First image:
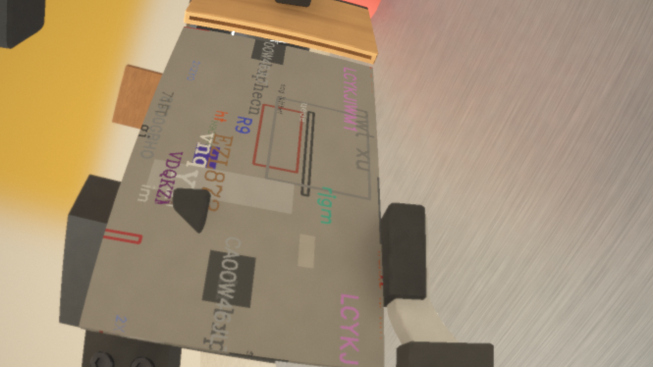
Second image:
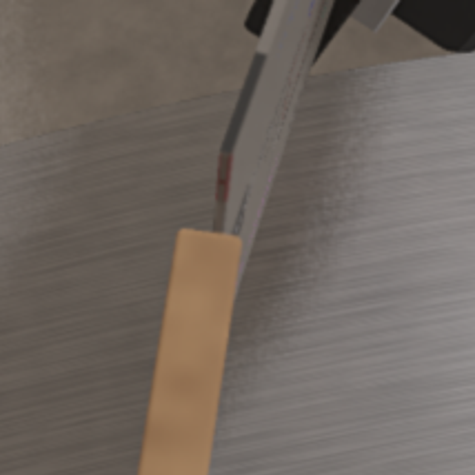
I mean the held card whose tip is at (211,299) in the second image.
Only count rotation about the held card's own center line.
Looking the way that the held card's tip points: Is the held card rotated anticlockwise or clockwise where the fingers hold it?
Clockwise
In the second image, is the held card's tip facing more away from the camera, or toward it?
Toward
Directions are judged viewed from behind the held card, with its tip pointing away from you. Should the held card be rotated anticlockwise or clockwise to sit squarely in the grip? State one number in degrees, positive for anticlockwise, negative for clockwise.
11
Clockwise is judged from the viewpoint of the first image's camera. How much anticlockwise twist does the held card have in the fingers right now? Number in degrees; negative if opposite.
-11
